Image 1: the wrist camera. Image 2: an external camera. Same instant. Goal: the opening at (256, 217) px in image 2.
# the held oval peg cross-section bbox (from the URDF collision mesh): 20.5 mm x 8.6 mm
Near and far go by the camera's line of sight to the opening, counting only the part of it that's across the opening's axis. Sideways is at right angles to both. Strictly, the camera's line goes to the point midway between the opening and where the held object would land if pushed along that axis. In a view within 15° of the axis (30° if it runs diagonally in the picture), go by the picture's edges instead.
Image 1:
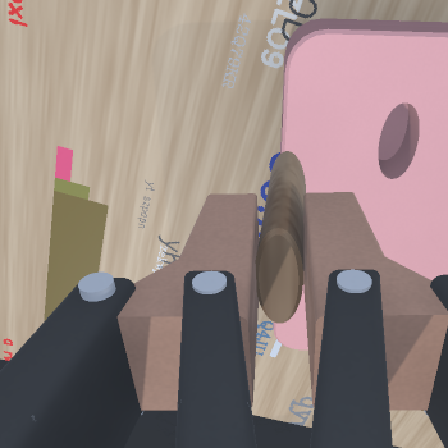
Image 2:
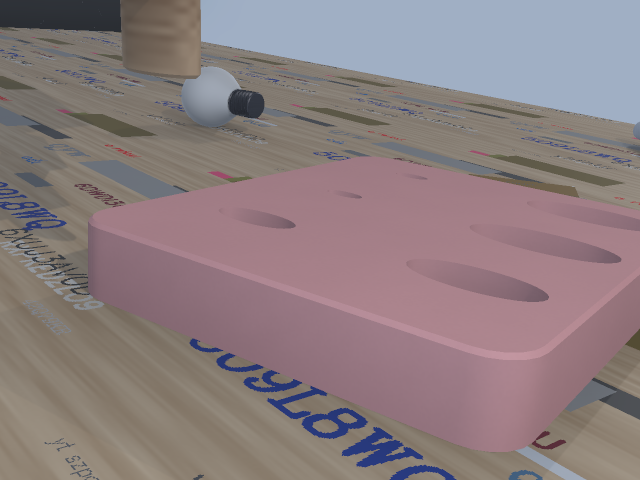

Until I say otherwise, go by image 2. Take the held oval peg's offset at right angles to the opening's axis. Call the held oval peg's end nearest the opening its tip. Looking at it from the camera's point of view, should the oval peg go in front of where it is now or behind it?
behind

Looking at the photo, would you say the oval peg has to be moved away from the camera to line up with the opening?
Yes

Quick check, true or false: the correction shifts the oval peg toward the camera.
False

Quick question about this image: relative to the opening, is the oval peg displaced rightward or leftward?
It's displaced leftward.

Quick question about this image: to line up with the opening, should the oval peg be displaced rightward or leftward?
It should be displaced rightward.

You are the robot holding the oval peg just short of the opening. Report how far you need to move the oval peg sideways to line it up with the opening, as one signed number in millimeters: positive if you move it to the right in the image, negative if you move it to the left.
+23.1 mm

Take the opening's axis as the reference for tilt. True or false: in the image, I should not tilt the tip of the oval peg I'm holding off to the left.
False

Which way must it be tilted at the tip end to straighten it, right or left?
left

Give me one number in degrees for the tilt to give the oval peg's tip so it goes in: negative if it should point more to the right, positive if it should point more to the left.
+2.5°

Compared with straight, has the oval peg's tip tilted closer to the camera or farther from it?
Farther from the camera.

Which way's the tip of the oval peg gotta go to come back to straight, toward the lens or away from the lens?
Toward
